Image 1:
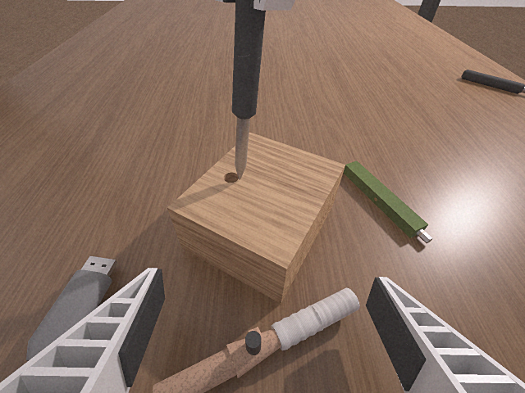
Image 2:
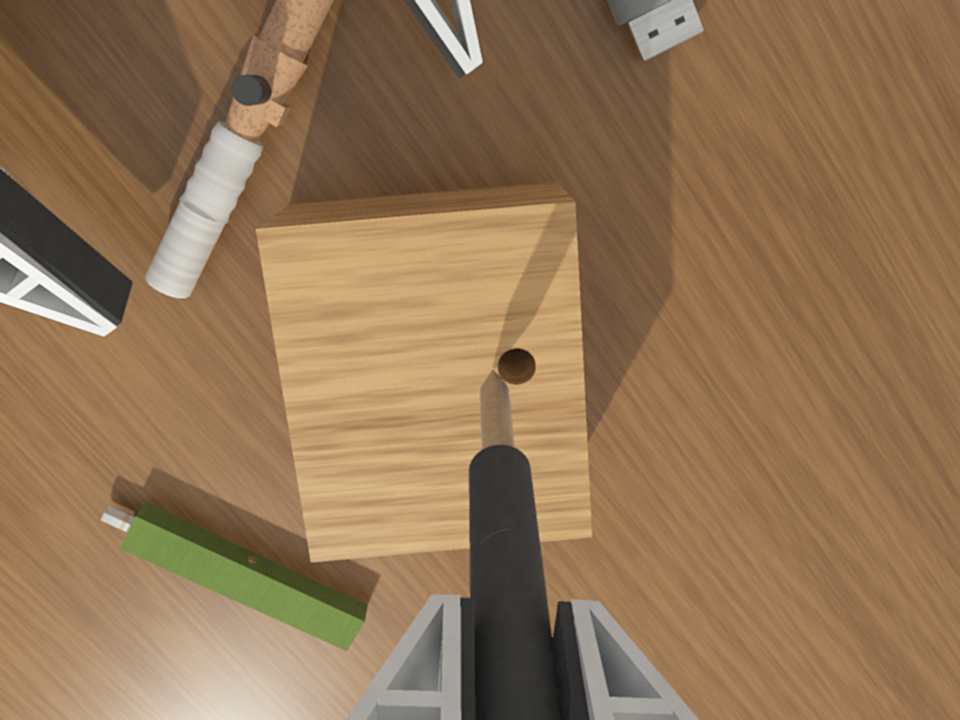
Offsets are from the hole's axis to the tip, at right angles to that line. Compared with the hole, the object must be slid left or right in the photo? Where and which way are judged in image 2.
Right
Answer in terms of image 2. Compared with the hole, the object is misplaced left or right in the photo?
Left
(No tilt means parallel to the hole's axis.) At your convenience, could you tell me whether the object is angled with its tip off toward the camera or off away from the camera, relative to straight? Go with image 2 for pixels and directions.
Toward
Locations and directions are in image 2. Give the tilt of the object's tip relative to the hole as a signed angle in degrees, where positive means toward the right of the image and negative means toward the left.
+1.6°
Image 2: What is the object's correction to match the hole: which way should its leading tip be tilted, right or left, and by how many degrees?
Left, 1.6 degrees
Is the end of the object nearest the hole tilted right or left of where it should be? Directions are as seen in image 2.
right
